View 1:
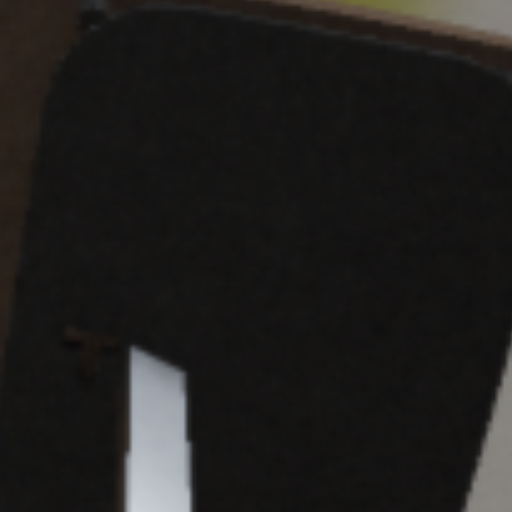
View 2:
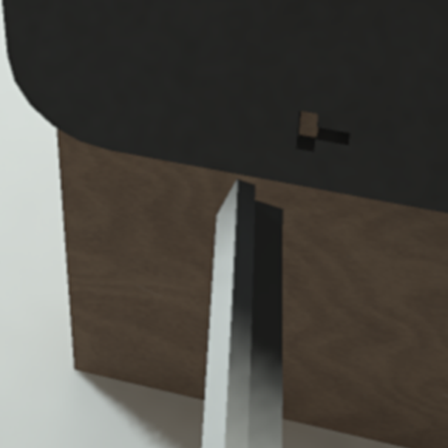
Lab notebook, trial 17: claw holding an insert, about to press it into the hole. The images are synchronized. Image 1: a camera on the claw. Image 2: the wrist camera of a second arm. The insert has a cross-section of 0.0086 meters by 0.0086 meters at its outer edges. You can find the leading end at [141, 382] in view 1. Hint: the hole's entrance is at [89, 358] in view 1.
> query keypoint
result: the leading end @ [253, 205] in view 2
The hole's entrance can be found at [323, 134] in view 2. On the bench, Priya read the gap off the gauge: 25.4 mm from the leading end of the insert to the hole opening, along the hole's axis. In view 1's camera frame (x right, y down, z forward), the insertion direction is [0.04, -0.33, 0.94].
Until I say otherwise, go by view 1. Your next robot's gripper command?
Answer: Swing the insert's rear end 9 deg toward the camera, pivoting on its leading end. Twist it 20 deg counterclockwise, as seen from its rear end. Move the insert 7.7 mm left and 6.2 mm away from the camera. Then guide it straight in.
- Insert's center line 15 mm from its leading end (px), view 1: [141, 441]
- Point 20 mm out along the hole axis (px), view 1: [87, 407]
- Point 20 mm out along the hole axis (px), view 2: [305, 219]
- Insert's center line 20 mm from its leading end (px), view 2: [250, 310]
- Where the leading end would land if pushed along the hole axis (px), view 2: [281, 98]
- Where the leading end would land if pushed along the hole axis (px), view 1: [138, 321]
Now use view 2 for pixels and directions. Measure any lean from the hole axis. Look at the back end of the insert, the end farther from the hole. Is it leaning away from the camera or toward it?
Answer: Toward it
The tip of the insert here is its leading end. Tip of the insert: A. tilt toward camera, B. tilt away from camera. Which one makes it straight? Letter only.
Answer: A
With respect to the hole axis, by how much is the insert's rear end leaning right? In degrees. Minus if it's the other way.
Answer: +9
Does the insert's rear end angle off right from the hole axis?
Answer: Yes
